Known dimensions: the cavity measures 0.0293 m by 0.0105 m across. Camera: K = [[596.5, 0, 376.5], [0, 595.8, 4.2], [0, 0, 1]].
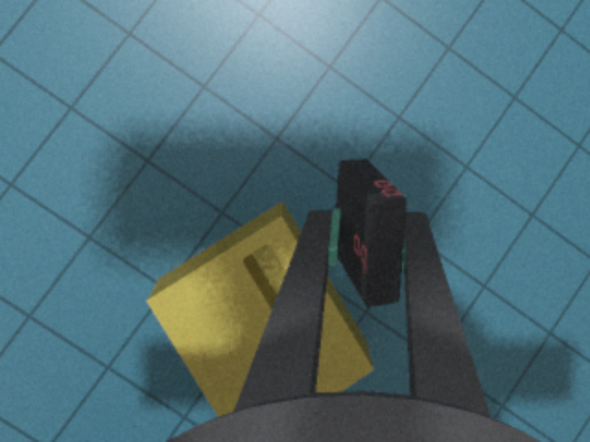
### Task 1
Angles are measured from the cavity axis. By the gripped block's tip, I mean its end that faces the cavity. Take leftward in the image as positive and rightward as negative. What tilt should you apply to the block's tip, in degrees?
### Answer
-13°
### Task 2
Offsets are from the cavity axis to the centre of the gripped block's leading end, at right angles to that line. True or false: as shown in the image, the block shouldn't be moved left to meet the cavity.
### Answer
False
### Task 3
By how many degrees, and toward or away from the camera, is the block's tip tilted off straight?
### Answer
8 degrees, toward the camera.
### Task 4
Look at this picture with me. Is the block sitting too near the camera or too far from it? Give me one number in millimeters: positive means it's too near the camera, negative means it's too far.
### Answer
+33.8 mm
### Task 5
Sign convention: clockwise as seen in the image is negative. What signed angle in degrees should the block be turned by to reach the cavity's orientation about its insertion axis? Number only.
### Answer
33
